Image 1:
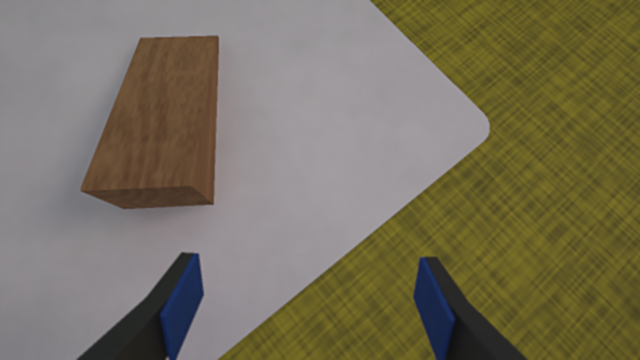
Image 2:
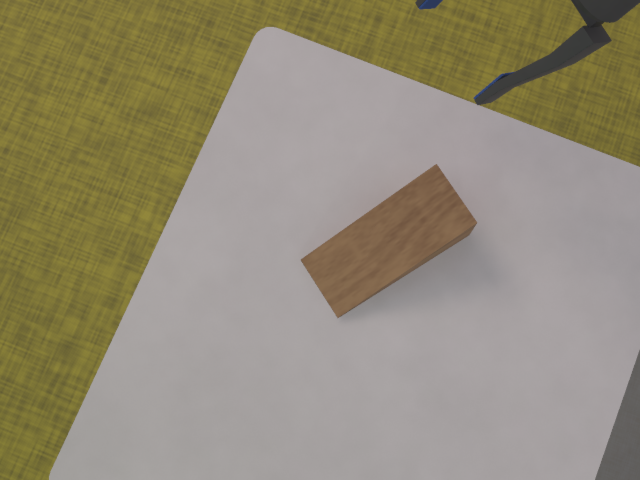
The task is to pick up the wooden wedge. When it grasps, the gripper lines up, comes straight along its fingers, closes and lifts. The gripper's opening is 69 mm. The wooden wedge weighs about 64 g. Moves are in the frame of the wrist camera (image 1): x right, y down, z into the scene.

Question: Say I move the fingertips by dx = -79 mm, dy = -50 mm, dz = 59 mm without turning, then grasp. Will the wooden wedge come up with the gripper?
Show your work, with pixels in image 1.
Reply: Open fingertips: (82, 138) and (224, 142)
Their height above the table: 26 mm
Way in: clear.
The fingers overlap it by 18 mm from their tips.
Width at the pads: 49 mm
Once gripped, the pads press on it about 5° from head-on.
Weight: about 64 g
Center of mass: (165, 131)
The pads can hold that.
Answer: Yes

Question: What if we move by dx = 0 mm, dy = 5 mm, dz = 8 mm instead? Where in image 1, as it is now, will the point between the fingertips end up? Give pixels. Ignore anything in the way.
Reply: (310, 284)

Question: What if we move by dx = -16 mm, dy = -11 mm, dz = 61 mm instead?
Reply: (281, 218)

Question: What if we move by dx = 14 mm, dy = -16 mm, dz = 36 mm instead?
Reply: (344, 215)

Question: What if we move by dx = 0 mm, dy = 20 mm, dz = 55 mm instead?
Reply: (313, 286)
